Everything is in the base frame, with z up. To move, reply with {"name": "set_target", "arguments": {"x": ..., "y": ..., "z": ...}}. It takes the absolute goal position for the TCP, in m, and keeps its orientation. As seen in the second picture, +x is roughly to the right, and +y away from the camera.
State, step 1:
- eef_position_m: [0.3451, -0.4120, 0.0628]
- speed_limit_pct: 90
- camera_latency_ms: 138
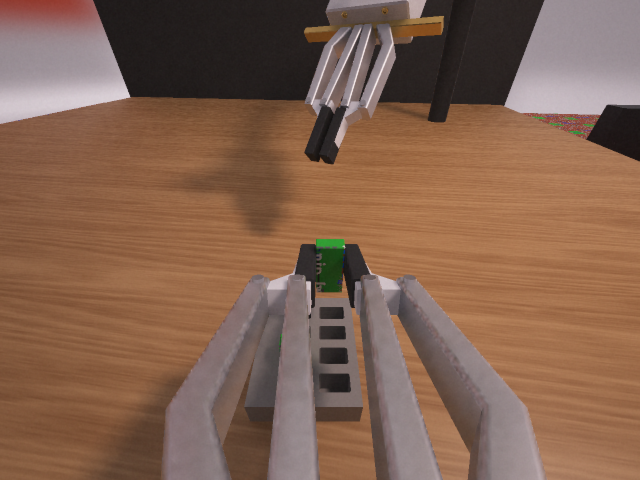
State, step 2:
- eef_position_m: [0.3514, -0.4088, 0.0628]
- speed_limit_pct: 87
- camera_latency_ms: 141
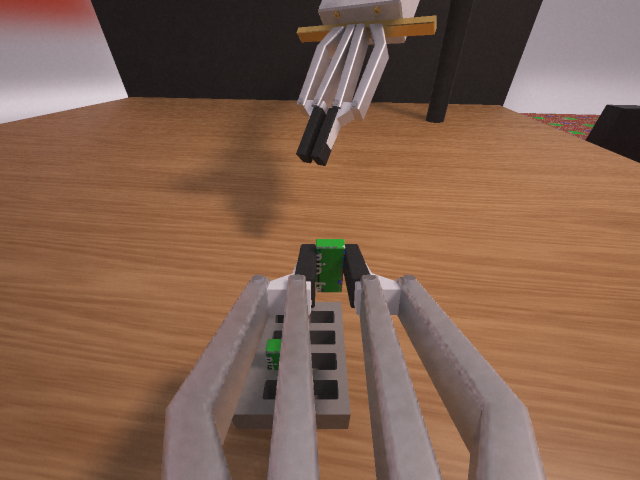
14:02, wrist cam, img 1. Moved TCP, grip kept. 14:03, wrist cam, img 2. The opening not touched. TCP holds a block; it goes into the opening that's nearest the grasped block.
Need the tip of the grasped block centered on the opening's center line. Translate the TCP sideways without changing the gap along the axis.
{"name": "set_target", "arguments": {"x": 0.3474, "y": -0.4091, "z": 0.0628}}
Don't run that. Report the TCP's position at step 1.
[0.3451, -0.4120, 0.0628]
